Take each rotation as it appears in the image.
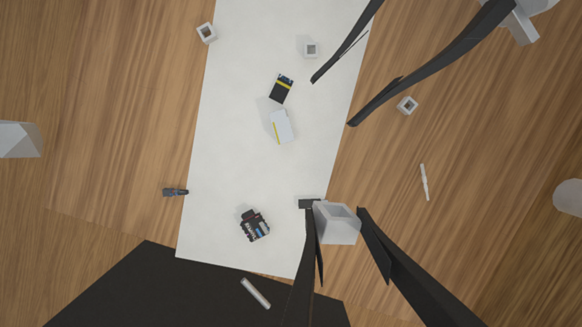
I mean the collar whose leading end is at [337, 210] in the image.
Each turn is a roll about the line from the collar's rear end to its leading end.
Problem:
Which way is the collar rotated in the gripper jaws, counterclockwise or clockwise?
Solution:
counterclockwise
